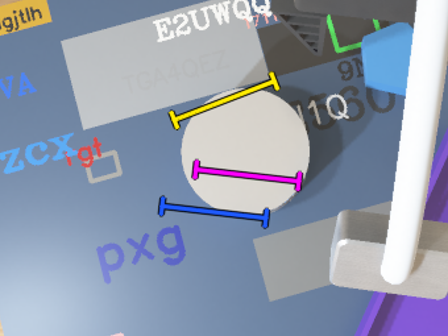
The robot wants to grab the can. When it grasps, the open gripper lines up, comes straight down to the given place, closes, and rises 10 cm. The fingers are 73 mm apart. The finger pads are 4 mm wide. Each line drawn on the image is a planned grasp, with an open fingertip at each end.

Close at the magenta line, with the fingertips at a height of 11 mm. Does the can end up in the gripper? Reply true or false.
false
